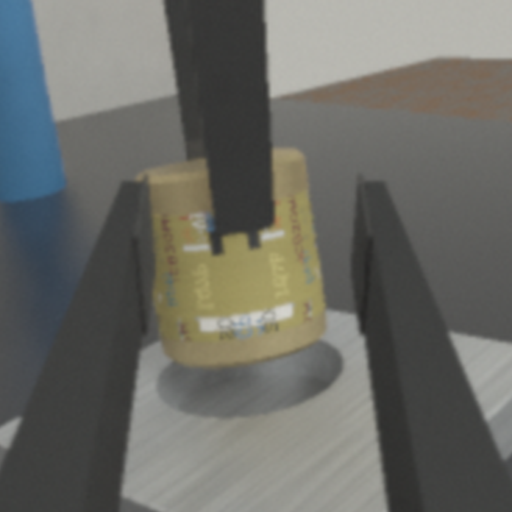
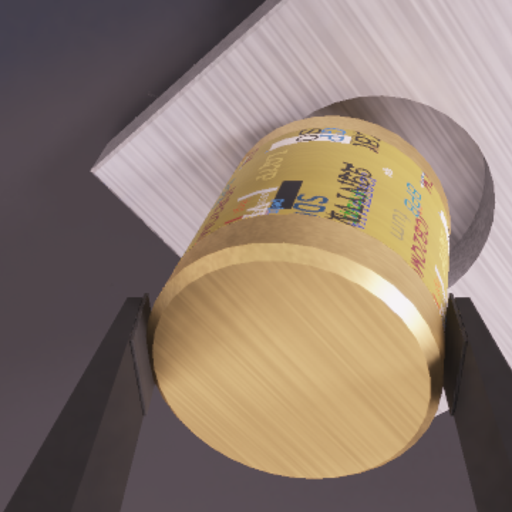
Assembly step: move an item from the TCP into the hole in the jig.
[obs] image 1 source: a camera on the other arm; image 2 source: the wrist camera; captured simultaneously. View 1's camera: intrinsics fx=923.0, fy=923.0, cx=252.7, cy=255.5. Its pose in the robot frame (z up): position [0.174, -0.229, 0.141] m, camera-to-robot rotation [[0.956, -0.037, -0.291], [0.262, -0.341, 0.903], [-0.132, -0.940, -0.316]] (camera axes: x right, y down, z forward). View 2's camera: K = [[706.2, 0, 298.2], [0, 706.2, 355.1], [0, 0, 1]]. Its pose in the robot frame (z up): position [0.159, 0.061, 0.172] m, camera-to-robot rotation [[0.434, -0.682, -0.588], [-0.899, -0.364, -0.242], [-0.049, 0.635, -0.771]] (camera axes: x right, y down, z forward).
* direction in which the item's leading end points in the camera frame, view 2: [0.19, -0.62, 0.76]

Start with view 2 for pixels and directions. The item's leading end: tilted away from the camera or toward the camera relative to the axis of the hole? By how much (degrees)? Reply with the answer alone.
away, 1 deg

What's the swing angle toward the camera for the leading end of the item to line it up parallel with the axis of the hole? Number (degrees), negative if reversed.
+1

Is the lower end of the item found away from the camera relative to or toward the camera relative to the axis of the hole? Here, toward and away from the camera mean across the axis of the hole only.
toward

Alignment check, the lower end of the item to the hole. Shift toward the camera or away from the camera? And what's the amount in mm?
away, 2 mm
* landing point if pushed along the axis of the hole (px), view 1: (248, 359)
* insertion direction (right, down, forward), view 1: [0.13, 0.94, 0.32]

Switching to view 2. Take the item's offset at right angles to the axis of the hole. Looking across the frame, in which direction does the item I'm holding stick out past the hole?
To the left.

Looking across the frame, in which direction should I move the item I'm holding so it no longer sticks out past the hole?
To the right.
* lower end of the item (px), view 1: (246, 342)
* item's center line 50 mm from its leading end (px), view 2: (296, 354)
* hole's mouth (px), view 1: (249, 371)
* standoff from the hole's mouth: 6 mm
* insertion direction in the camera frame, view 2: [0.05, -0.63, 0.77]
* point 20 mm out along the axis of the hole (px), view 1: (240, 311)
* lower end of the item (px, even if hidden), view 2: (336, 223)
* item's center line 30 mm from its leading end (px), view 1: (231, 250)

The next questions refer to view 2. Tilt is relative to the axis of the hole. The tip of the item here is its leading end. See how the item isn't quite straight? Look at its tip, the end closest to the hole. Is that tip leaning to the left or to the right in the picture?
Right

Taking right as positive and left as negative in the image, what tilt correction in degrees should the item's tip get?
-8°
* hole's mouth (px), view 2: (371, 217)
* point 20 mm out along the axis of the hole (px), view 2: (374, 260)
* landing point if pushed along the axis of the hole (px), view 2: (336, 211)

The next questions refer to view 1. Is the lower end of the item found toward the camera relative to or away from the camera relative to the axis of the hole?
away
